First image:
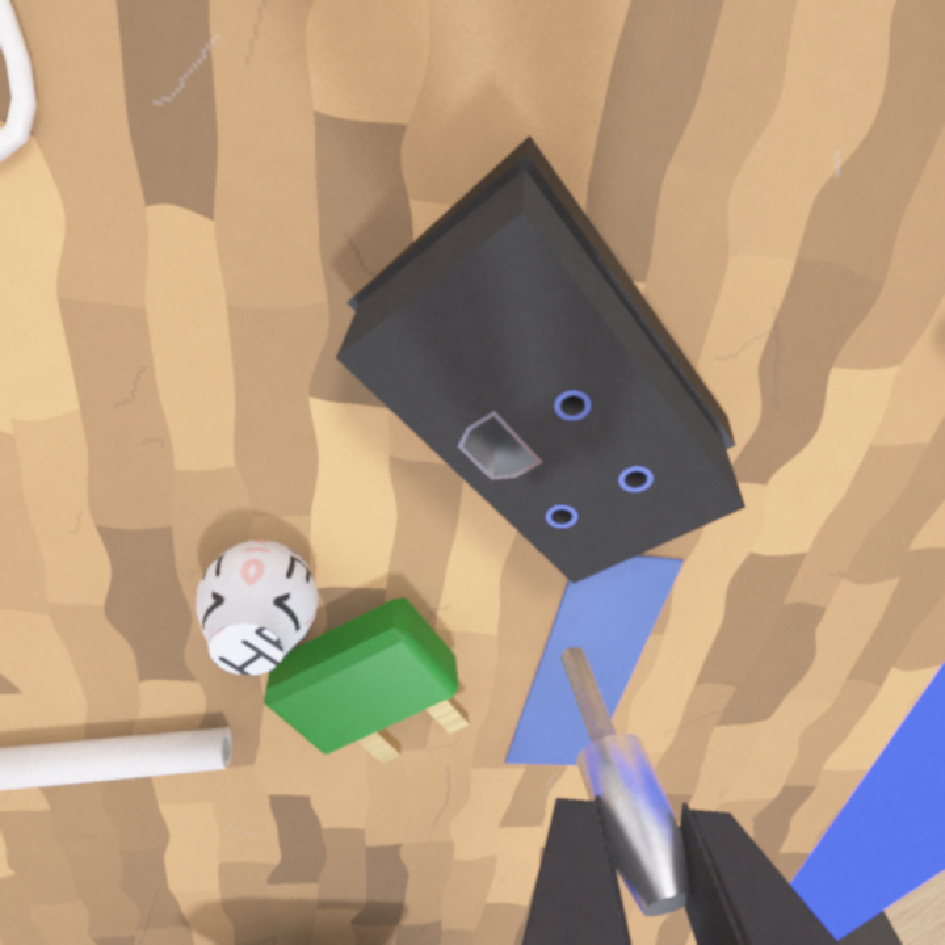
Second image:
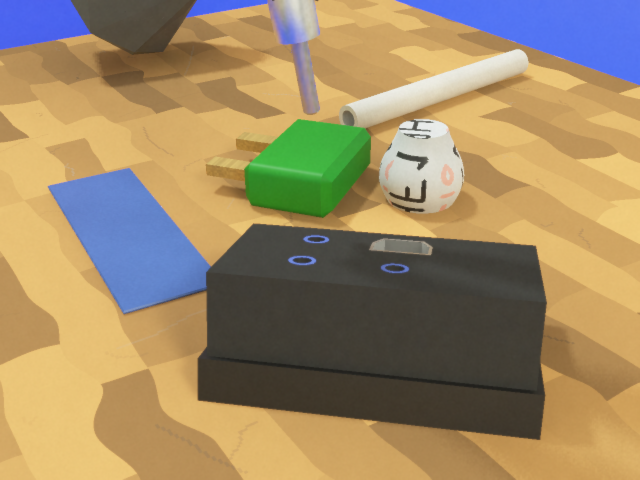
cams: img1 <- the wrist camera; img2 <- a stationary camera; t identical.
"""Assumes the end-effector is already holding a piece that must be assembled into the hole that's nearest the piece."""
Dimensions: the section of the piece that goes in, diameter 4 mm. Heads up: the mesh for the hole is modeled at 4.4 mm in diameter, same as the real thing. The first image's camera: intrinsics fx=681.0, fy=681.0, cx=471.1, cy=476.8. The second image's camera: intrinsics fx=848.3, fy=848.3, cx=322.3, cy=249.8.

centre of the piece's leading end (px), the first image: (571, 652)
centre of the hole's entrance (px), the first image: (561, 516)
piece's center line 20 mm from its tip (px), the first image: (614, 765)
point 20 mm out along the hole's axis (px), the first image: (564, 595)
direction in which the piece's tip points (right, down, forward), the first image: [-0.20, -0.63, 0.75]
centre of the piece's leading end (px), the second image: (312, 112)
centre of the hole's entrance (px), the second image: (316, 239)
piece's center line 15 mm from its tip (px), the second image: (300, 50)
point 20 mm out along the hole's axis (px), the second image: (318, 158)
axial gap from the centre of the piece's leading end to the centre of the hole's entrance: 3.1 cm
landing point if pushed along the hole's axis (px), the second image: (309, 238)
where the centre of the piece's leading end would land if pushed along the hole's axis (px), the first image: (565, 522)

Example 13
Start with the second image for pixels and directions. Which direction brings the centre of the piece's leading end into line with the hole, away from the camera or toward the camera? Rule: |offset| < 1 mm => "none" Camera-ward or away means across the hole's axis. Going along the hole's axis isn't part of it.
none

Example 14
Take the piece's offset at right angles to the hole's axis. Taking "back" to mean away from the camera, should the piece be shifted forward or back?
forward

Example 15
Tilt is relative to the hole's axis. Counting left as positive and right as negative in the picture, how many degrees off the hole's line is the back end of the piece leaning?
12°

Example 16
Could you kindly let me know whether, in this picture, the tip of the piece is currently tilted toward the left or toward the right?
The tip is tilted toward the right.

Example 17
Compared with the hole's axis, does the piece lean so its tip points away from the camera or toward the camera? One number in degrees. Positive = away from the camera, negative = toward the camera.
+11

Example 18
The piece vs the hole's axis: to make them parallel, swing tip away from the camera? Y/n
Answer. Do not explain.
no

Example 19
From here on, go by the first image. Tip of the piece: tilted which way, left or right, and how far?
16° to the left

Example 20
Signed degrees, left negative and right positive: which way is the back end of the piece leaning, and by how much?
+16°
